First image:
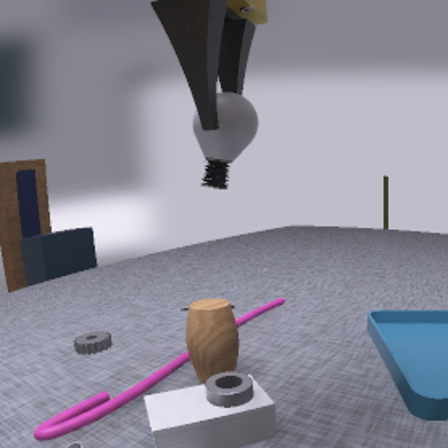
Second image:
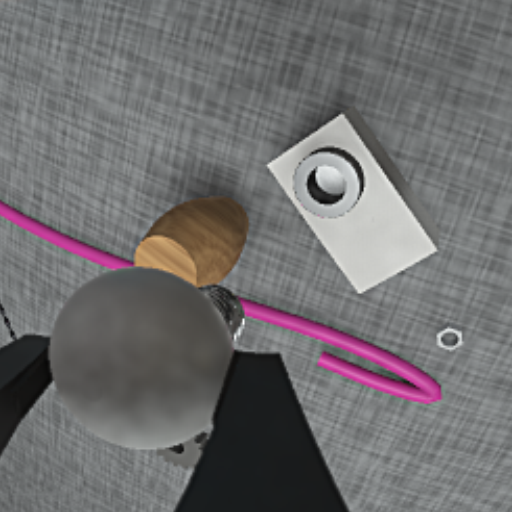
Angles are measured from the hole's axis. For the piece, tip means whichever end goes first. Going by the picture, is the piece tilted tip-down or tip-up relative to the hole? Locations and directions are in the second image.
tip-down
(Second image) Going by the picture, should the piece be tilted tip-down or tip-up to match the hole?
tip-up
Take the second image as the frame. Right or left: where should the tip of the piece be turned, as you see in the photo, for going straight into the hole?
right
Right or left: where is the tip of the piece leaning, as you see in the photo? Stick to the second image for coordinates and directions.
left
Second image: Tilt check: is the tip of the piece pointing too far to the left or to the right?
left
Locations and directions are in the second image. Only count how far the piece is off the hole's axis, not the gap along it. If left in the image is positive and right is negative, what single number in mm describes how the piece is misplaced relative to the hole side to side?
-1.1 mm
